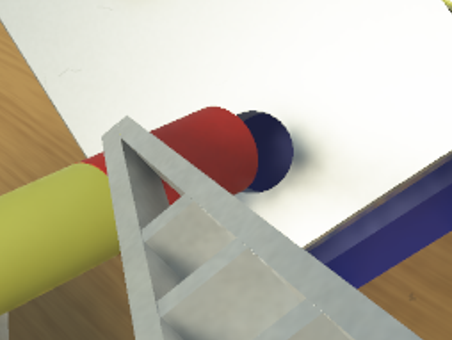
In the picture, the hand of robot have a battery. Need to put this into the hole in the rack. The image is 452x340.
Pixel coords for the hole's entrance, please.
(252, 152)
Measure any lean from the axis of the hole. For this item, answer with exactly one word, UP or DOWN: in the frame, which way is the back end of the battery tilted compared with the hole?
DOWN
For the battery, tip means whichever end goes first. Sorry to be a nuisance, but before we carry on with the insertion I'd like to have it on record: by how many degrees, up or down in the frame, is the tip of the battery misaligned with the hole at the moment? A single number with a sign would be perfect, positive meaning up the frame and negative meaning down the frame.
+20°
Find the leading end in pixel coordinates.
(223, 149)
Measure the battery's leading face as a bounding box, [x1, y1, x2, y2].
[189, 106, 258, 190]
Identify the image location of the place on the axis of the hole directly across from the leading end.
(196, 148)
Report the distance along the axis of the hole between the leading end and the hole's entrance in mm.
22 mm
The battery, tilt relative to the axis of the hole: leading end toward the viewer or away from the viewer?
toward
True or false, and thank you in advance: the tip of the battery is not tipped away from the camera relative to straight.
True
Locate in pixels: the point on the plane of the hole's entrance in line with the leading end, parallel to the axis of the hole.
(275, 152)
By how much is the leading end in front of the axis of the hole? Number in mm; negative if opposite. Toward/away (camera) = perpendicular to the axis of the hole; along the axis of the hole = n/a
3
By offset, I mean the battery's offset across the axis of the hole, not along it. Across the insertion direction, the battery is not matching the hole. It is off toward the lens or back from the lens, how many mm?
Toward the lens, 3 mm.
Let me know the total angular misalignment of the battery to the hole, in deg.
29°
